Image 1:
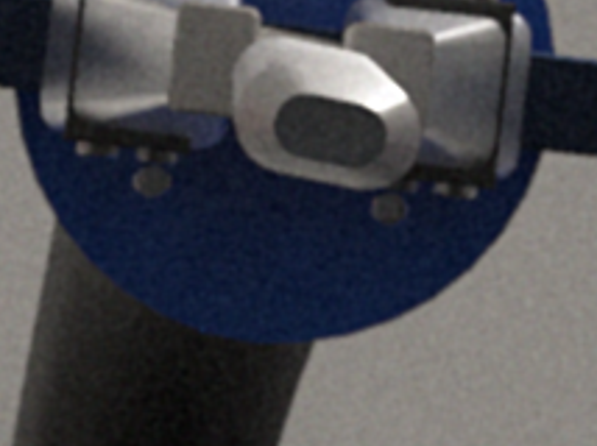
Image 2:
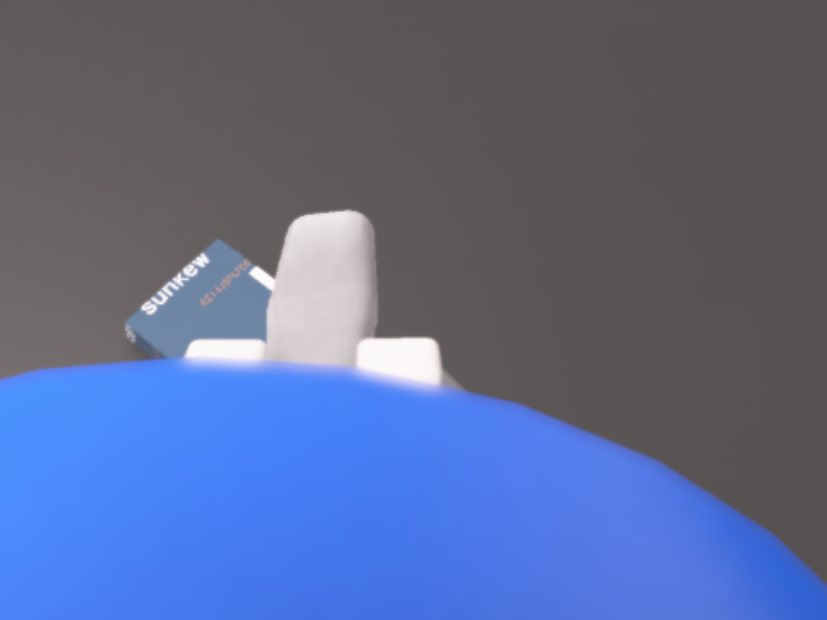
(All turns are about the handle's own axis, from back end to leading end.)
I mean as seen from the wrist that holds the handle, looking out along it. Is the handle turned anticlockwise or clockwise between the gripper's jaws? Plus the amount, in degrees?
Anticlockwise, 5°
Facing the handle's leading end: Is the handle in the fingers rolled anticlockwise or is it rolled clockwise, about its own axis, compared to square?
Clockwise
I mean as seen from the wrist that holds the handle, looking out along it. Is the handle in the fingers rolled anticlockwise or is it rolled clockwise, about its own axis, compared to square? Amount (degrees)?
Anticlockwise, 5°
